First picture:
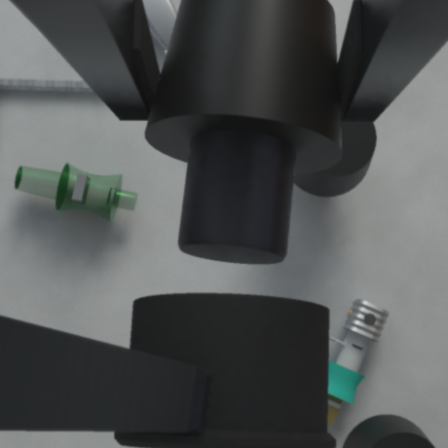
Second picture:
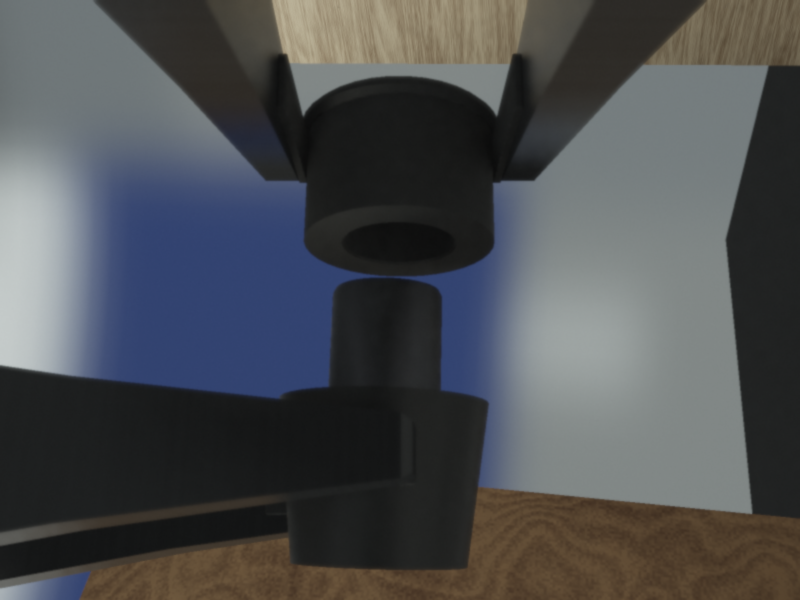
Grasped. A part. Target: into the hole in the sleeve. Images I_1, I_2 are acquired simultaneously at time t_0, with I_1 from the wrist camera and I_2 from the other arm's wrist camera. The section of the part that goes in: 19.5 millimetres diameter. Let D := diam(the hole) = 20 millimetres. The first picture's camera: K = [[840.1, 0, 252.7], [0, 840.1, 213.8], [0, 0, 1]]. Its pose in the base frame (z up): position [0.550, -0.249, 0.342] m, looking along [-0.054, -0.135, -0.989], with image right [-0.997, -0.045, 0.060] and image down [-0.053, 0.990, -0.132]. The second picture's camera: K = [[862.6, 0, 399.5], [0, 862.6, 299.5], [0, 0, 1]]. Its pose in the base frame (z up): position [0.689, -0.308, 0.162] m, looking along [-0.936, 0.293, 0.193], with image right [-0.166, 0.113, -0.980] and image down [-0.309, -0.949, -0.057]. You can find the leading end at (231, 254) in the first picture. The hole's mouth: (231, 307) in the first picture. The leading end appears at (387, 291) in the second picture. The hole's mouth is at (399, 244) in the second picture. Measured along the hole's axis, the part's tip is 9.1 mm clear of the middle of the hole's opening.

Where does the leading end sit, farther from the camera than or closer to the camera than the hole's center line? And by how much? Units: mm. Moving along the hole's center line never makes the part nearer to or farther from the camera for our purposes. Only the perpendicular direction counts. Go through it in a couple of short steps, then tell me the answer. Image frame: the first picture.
The first picture: leading end at (231, 254), hole at (231, 307)
The second picture: leading end at (387, 291), hole at (399, 244)
Let g be the gap along the axis, d the offset away from the first picture's camera, and s the offset to the right in the first picture
s ≈ -0.4 mm
In the first picture it looks 9.3 mm out along the axis: 0.99 g - 0.13 d = 9.3
In the second picture it looks -1.9 mm across the axis (right is positive): 0.99 d + 0.14 s = -1.9
Solving: g = 9.1 mm, d = -1.9 mm
Answer: Closer, 1.9 mm

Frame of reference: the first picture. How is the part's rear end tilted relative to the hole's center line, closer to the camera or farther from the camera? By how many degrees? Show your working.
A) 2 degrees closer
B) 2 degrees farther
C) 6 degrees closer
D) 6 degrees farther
Leading end at (231, 254)
30 mm back along its center line: (248, 95)
If it were straight, that would be at (238, 95)
The difference has a component of 1.6 px closer to the camera
At about 2.03 px/mm, that's 1.6 / 2.03 = 0.8 mm
Its rear end leans asin(0.8 / 30) = 2° that way, so its leading end points farther from the camera
Answer: A

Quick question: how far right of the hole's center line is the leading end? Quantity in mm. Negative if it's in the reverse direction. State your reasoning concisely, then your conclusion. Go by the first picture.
Leading end at (231, 254), hole at (231, 307)
Gap along the axis ≈ 9.1 mm
Pushed straight in, it lands at (229, 306)
Its miss has a component of 2.4 px left
Scale that way ≈ 5.7 px/mm
Offset = 2.4 / 5.7 = 0.4 mm
Answer: -0.4

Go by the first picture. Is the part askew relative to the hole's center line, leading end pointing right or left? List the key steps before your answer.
Leading end at (231, 254)
30 mm back along its center line: (248, 95)
If it were straight, that would be at (238, 95)
The difference has a component of 10.0 px right
At about 5.41 px/mm, that's 10.0 / 5.41 = 1.8 mm
Its rear end leans asin(1.8 / 30) = 3° that way, so its leading end points left
Answer: Left
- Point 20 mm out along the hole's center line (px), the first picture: (236, 198)
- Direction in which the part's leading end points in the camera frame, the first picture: [-0.10, 0.97, -0.21]
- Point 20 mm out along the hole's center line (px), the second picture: (397, 351)
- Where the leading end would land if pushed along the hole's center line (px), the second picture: (388, 244)
